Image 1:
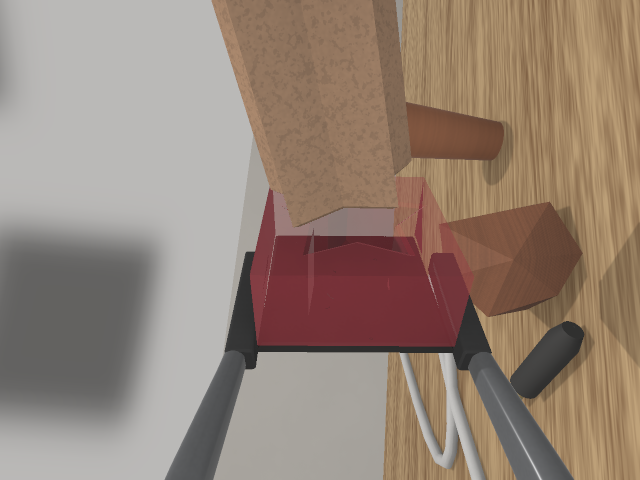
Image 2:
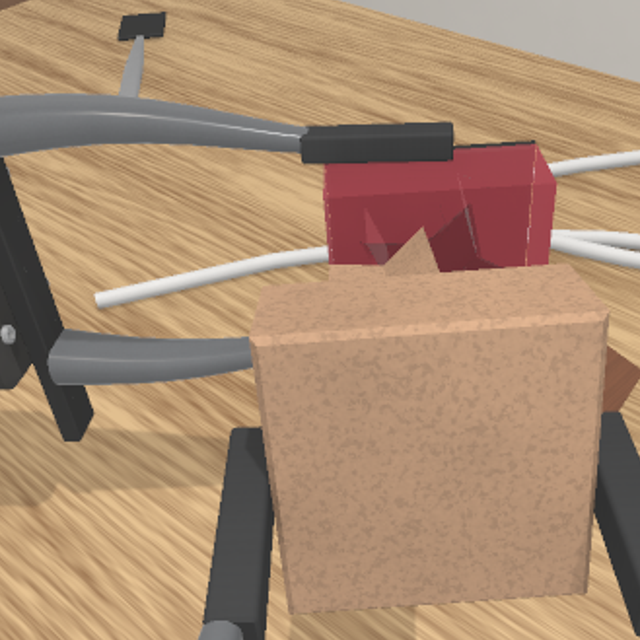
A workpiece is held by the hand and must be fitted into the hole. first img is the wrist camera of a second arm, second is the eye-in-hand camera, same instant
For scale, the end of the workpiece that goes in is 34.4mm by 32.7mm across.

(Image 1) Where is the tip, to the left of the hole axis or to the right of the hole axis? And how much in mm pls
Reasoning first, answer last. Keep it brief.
Tip at x=341, y=189, hole at x=353, y=216
Gap along the axis ≈ 13.0 mm
Pushed straight in, it lands at x=339, y=236
Its miss has a component of 12.9 px to the left
Scale that way ≈ 3.89 px/mm
Offset = 12.9 / 3.89 = 3.3 mm
Answer: Left, 3.3 mm
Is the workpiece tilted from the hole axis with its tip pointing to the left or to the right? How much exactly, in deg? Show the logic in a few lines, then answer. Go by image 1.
Tip at x=341, y=189
30 mm back along its center line: x=312, y=50
If it were straight, that would be at x=348, y=46
The difference has a component of 35.3 px to the left
At about 5.27 px/mm, that's 35.3 / 5.27 = 6.7 mm
Its tail end leans asin(6.7 / 30) = 13° that way, so its tip points to the right
Answer: Right, 13 degrees
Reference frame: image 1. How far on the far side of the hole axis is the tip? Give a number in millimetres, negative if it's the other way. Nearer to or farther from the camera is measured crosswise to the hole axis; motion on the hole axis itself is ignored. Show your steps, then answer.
Image 1: tip at x=341, y=189, hole at x=353, y=216
Image 2: tip at x=399, y=304, hole at x=438, y=287
Let g be the gap along the axis, d the offset away from image 1's camera, and s the offset to the right in image 1
s ≈ -3.3 mm
In image 1 it looks 6.0 mm out along the axis: 0.86 g + 0.5 d + 0.01 s = 6.0
In image 2 it looks -9.1 mm across the axis (right is positive): 0.97 d - 0.26 s = -9.1
Solving: g = 13.0 mm, d = -10.3 mm
Answer: -10.3
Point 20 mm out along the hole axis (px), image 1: x=358, y=144
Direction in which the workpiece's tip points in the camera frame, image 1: [0.21, 0.82, 0.53]
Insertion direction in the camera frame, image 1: [-0.01, 0.83, 0.55]
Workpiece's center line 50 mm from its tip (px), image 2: x=419, y=406
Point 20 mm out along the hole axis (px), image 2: x=448, y=335
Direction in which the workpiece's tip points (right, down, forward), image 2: [-0.02, -0.46, 0.89]
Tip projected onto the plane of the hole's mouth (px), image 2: x=396, y=274
